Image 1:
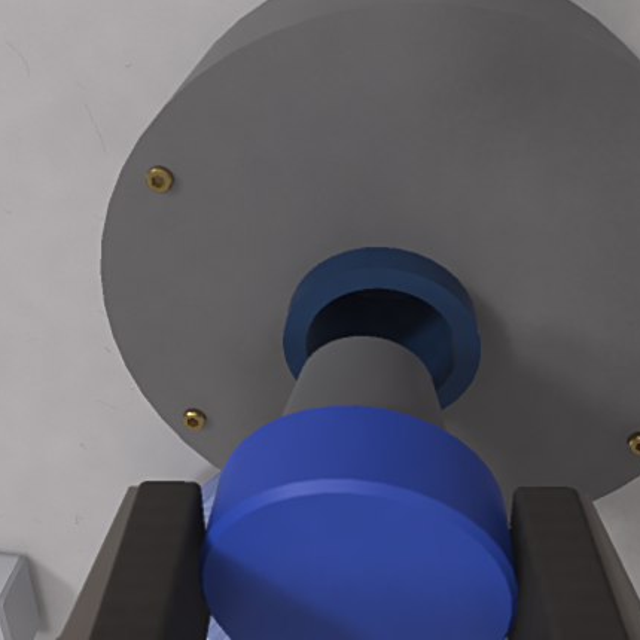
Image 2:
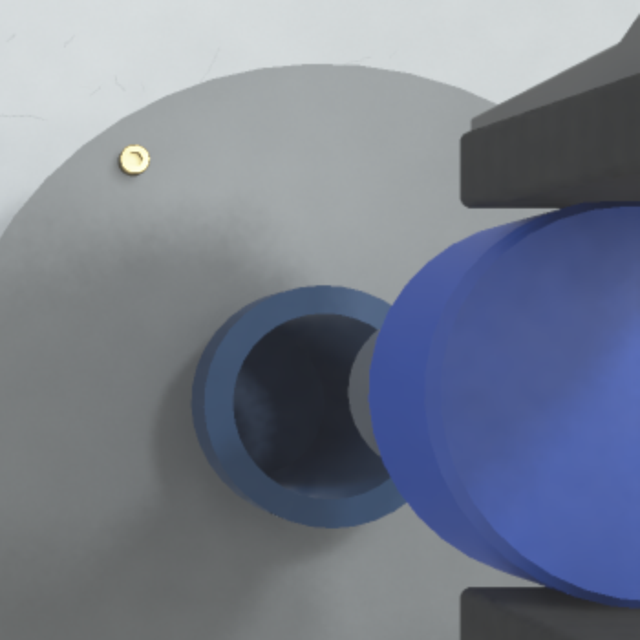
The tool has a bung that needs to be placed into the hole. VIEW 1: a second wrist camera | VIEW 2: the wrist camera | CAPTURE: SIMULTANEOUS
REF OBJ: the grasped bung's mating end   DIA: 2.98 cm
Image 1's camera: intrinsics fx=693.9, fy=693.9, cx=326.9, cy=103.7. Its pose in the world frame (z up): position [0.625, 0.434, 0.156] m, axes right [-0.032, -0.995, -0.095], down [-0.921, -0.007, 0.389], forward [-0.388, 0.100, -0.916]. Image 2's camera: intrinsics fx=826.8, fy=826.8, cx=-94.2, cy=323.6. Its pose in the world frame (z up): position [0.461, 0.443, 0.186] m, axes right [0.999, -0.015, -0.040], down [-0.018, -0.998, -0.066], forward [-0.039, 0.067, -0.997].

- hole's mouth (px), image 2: (327, 405)
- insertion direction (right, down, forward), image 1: [0.09, -0.39, 0.92]
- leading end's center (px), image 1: (366, 389)
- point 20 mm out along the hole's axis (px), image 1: (377, 431)
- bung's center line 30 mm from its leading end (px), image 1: (356, 557)
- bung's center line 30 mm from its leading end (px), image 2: (597, 399)
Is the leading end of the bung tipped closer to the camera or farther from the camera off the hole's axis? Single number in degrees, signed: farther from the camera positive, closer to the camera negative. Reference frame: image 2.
0
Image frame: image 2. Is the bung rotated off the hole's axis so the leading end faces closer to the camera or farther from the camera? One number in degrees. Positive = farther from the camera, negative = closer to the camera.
0
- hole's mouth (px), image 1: (380, 349)
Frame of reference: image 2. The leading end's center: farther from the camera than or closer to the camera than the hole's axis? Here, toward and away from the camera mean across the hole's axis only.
farther
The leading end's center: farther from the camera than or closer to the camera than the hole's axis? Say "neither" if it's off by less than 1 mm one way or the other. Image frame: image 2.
farther
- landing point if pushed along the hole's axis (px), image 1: (369, 322)
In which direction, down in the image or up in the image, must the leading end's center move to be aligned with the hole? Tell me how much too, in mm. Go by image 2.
down, 2.5 mm
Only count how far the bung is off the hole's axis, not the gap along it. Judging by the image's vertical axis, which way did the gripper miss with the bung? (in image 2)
Up
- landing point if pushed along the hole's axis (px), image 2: (369, 392)
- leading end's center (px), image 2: (432, 394)
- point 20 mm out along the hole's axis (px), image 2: (393, 410)
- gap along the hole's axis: 17.5 mm
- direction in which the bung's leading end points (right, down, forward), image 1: [0.09, -0.39, 0.92]
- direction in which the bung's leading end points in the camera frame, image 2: [0.04, 0.07, 1.00]
